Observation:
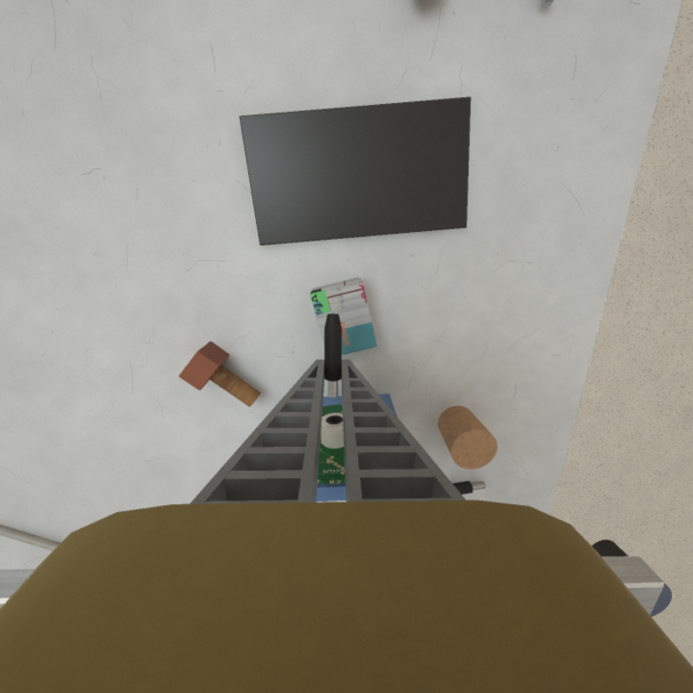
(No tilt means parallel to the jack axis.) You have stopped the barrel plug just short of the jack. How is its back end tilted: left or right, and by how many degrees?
Right, 3°

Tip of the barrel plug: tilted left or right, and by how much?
Left by 3°

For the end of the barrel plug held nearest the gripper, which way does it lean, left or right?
right

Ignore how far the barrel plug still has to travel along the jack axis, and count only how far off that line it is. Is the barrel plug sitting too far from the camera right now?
Yes

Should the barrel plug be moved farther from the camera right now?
No

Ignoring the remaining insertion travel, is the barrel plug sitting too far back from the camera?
Yes.
